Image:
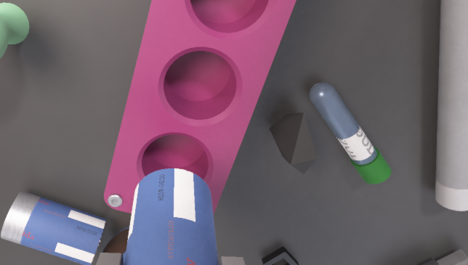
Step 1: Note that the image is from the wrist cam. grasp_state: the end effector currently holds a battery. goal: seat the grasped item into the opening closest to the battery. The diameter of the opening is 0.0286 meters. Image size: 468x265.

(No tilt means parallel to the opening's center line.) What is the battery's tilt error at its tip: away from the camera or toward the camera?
The tip is off by 9° toward the camera.

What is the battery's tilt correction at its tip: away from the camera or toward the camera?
The tip needs 9° away from the camera.

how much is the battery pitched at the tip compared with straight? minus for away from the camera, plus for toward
+9°

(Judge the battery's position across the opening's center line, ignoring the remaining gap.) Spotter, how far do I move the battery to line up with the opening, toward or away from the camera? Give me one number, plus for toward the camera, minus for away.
-6.6 mm

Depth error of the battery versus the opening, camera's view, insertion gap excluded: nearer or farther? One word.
nearer
